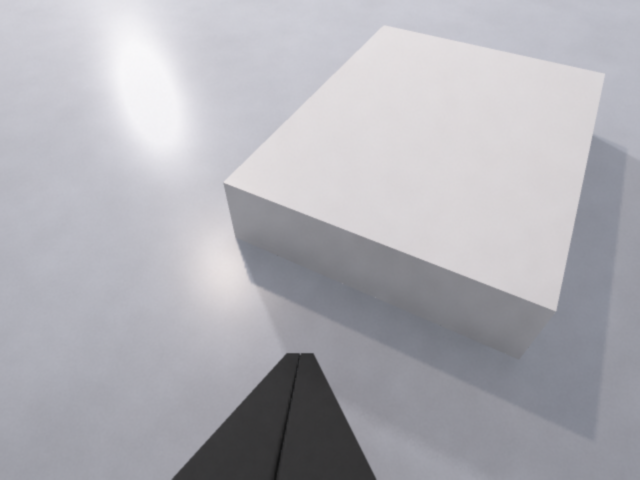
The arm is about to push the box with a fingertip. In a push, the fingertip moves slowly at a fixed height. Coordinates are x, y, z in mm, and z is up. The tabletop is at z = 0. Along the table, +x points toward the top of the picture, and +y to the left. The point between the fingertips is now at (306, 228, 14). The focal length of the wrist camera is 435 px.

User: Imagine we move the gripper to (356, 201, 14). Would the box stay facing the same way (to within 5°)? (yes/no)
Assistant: yes
